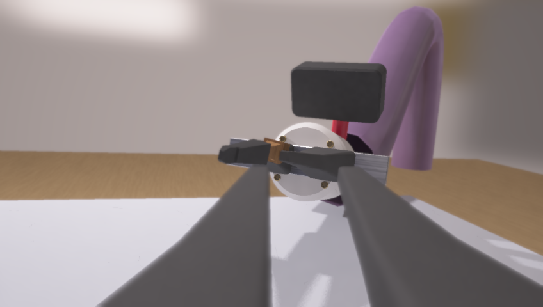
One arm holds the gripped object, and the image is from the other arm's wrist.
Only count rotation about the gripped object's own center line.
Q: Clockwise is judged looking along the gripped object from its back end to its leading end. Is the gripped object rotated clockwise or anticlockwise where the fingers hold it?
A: Anticlockwise
